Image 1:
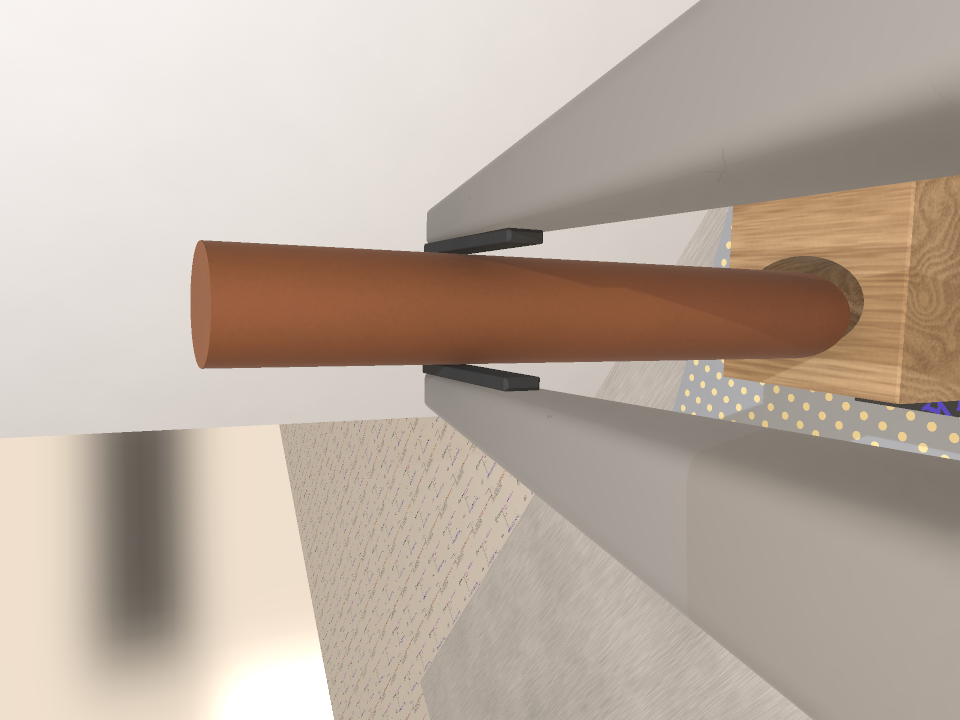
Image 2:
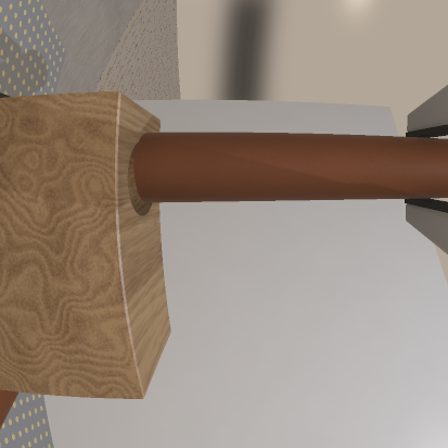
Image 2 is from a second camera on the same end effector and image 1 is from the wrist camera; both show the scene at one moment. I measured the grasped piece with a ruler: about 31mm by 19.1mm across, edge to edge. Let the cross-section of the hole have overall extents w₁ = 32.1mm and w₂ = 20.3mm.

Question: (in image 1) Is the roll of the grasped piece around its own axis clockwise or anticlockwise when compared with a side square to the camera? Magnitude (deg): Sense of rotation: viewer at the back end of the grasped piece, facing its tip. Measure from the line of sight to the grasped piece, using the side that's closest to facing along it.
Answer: 0°
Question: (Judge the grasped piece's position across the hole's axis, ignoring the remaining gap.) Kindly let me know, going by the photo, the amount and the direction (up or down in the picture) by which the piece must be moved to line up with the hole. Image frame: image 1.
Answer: Up, 2.9 mm
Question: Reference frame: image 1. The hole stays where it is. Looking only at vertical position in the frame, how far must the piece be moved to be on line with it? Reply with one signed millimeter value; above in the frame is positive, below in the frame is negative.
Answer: +2.9 mm
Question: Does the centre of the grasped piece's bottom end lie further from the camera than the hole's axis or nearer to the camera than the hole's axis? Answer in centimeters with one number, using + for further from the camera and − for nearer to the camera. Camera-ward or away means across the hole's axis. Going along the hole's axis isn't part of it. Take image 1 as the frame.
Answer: 0.14
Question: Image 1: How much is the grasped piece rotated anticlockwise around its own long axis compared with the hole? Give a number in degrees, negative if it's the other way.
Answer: 1
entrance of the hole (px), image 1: [798, 302]
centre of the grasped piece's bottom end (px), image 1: [789, 315]
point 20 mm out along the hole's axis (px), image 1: [730, 300]
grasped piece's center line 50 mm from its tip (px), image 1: [602, 311]
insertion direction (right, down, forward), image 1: [0.90, -0.01, 0.44]
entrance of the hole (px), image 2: [143, 178]
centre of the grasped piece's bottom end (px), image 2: [148, 167]
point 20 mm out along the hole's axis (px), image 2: [211, 177]
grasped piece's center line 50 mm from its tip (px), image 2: [318, 166]
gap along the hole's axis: 0.11 cm
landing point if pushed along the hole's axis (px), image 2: [144, 167]
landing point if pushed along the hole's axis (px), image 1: [792, 315]
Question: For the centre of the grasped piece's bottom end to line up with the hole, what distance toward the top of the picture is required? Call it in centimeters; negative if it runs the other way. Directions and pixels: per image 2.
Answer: -0.29
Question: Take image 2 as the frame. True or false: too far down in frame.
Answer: False
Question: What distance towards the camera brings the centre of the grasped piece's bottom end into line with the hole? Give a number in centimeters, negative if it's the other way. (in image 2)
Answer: 0.14
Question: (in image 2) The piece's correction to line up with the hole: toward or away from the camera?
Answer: Toward
